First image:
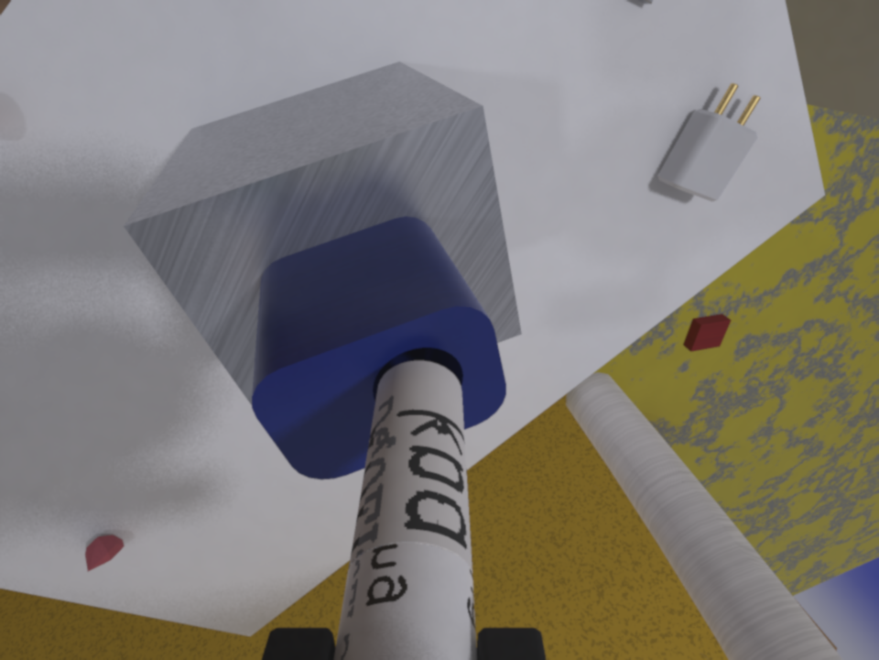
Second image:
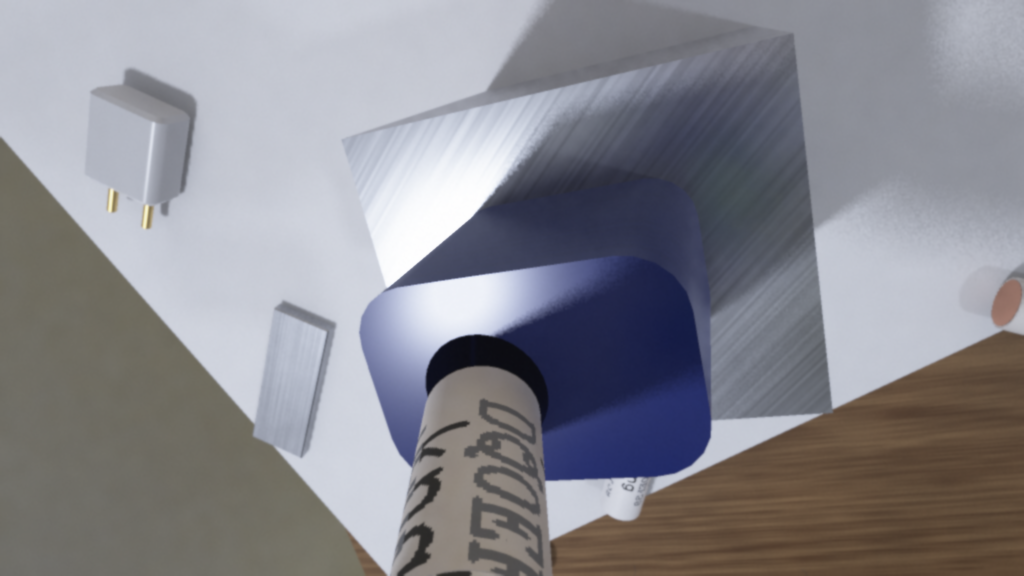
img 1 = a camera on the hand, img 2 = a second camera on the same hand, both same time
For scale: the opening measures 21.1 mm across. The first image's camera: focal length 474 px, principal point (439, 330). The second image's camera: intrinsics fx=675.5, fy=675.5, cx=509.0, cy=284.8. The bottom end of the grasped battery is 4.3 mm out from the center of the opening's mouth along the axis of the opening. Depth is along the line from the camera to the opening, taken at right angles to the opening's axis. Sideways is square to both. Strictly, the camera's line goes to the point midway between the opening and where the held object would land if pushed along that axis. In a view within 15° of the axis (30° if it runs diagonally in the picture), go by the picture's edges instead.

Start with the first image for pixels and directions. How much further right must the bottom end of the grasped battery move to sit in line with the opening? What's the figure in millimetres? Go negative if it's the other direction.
0
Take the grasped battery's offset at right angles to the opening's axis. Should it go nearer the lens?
No
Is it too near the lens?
Yes
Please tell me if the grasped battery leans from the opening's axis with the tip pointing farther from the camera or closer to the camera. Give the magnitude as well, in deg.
Farther, 4.4°
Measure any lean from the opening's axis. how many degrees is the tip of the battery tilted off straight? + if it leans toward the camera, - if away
-4.4°
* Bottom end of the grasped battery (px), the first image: (419, 392)
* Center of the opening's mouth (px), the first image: (418, 385)
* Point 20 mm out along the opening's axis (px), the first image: (442, 451)
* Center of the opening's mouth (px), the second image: (485, 392)
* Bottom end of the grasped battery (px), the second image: (482, 415)
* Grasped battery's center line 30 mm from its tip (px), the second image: (472, 559)
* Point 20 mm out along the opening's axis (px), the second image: (442, 465)
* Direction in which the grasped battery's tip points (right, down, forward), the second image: [0.00, -0.38, 0.92]
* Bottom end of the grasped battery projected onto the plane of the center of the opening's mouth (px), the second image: (490, 401)
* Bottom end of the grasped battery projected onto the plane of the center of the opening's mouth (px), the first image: (415, 380)
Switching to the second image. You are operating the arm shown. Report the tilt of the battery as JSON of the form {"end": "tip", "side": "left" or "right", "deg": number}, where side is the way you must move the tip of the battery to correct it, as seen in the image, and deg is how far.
{"end": "tip", "side": "right", "deg": 14.0}
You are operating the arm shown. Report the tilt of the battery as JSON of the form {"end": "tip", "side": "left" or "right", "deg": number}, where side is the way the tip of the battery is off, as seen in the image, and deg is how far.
{"end": "tip", "side": "left", "deg": 14.0}
